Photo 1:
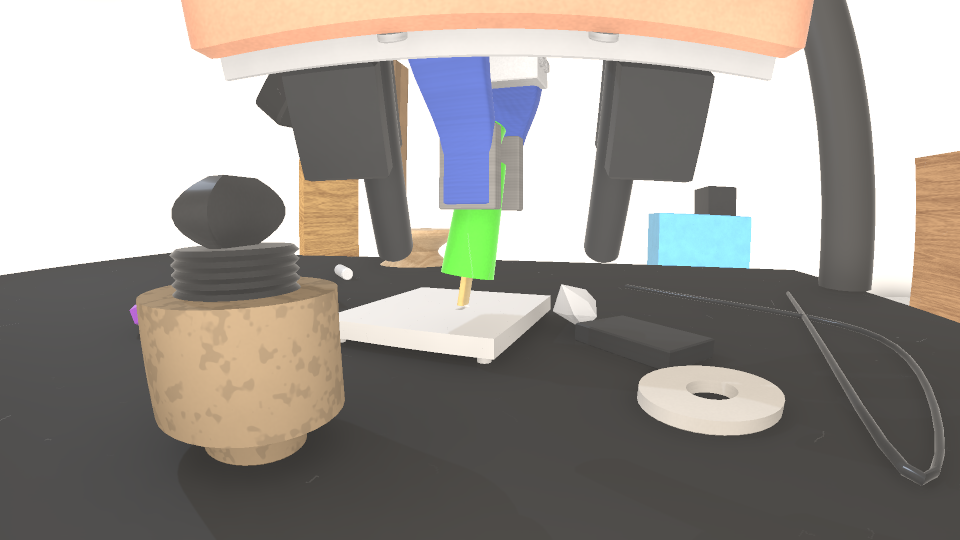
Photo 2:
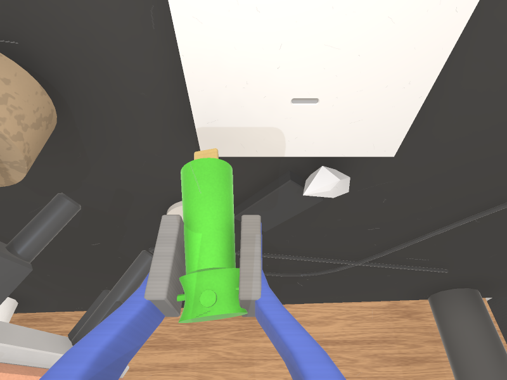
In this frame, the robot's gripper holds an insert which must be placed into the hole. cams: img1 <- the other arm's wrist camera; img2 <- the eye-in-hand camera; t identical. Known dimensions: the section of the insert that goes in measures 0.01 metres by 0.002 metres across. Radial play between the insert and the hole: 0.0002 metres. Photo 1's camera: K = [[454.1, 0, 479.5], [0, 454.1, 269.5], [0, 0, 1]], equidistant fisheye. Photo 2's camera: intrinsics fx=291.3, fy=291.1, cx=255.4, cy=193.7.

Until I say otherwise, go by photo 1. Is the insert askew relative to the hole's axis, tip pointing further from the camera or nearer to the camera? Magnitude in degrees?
nearer, 4°
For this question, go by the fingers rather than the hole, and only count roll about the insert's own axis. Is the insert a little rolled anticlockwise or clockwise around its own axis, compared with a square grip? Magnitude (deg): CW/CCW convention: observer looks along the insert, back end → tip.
anticlockwise, 7°
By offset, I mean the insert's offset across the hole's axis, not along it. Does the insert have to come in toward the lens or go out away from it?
out
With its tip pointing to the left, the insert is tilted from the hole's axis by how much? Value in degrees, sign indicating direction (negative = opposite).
9
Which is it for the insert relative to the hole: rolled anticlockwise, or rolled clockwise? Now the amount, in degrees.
anticlockwise, 8°
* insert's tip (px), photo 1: (462, 304)
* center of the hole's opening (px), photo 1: (462, 307)
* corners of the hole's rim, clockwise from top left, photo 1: (455, 309), (464, 305), (469, 305), (460, 310)
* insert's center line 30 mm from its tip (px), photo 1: (476, 219)
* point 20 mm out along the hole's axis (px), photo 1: (462, 263)
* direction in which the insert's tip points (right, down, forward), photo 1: [-0.16, 0.99, 0.05]
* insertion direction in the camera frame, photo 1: [0.00, 0.99, 0.12]
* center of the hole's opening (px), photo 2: (305, 101)
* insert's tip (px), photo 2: (206, 151)
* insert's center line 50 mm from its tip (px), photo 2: (211, 272)
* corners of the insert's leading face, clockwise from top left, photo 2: (194, 151), (216, 147), (217, 150), (195, 154)
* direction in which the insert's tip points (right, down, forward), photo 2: [-0.12, -0.86, 0.49]
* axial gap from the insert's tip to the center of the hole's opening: 0.98 cm
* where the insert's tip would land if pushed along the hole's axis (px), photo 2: (208, 135)
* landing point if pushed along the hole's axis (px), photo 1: (463, 331)
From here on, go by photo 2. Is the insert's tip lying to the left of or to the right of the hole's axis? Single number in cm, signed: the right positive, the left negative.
-3.91
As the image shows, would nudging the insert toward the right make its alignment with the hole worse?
No
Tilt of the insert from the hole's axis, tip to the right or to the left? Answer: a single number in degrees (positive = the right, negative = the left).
-7
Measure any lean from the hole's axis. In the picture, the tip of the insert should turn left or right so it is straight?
right
